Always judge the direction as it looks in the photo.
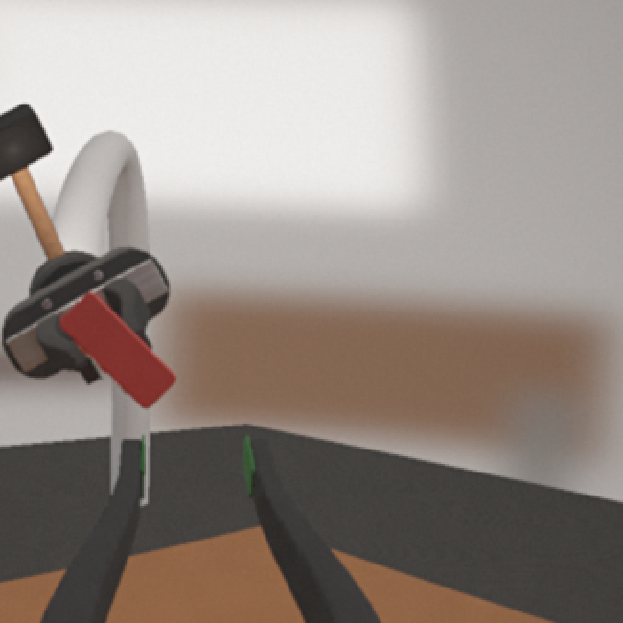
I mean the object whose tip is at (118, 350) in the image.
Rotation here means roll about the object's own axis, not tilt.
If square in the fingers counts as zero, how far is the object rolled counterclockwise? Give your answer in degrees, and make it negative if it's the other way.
15.4

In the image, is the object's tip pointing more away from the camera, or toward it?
Toward
